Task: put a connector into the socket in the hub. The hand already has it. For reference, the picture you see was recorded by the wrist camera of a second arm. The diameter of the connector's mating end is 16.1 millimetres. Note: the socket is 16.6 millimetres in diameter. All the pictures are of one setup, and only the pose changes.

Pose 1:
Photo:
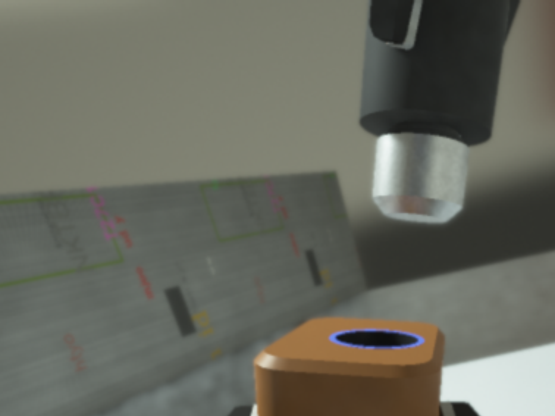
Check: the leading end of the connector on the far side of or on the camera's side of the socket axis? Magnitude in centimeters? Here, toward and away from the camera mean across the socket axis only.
0.14 cm to the camera's side

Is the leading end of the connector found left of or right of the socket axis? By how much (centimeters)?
0.65 cm right

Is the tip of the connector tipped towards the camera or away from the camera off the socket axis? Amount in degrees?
5 degrees towards

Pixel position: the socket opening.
(376, 338)

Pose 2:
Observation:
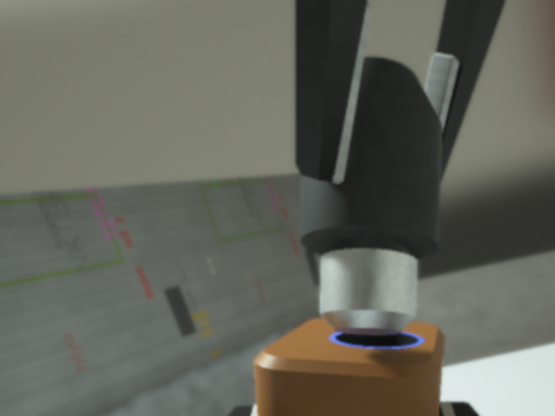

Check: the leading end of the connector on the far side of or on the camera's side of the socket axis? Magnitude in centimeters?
1.47 cm to the camera's side

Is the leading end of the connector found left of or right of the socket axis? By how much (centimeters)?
0.17 cm left

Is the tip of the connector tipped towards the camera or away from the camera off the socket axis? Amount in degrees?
17 degrees towards

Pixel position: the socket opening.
(376, 338)
